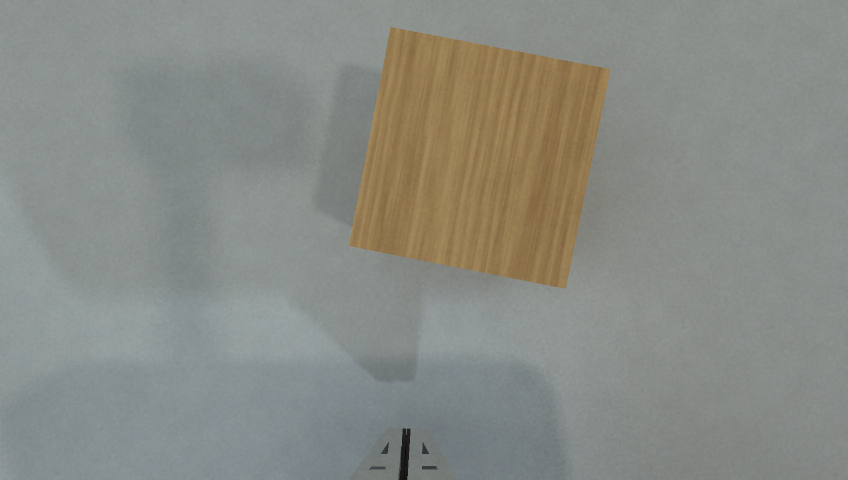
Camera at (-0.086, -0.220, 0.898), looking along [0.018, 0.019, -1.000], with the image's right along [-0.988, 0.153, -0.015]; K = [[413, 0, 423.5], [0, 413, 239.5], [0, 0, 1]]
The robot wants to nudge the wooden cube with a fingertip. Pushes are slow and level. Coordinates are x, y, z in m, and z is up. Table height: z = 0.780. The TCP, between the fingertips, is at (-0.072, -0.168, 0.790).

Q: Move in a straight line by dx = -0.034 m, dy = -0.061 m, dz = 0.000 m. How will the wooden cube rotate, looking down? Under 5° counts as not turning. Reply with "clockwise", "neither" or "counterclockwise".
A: counterclockwise

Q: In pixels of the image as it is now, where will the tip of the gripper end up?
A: (502, 189)

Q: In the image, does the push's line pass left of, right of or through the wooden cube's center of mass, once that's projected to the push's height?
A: Right of it

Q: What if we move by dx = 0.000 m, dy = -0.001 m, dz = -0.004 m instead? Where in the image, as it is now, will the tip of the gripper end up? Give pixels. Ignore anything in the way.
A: (407, 425)

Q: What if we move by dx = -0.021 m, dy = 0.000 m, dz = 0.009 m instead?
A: (489, 443)
